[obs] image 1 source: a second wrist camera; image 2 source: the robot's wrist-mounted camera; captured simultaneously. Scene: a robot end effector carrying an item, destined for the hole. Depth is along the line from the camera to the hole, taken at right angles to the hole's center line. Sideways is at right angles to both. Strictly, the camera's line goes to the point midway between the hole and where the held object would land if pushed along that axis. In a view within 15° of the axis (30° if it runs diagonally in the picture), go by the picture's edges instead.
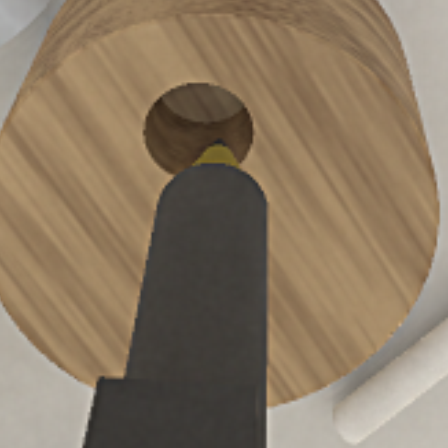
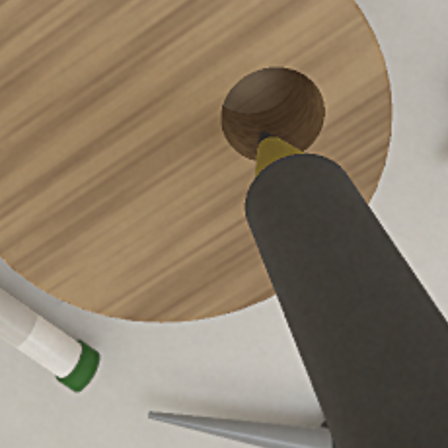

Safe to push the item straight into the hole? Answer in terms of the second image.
Not yet. Swing the item's back end 2 degrees left, pivoting on its leading end. Shift the item 3.2 mm right and 2.9 mm closer to the camera. Then guide it straight in.
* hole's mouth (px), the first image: (198, 132)
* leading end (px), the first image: (219, 142)
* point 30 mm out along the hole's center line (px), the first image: (186, 222)
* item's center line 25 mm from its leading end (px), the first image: (212, 211)
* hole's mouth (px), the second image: (272, 115)
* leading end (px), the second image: (263, 135)
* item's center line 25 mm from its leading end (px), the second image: (298, 201)
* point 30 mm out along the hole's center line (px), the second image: (310, 195)
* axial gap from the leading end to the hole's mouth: 0.2 mm
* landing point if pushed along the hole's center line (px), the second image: (263, 134)
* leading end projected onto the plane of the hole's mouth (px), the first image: (219, 142)

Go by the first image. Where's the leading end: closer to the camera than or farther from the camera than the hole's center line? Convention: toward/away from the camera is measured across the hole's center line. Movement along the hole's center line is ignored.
farther

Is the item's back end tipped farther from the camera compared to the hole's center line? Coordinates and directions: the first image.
no

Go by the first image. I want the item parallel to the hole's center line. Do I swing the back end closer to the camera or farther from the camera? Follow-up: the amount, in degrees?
2 degrees farther
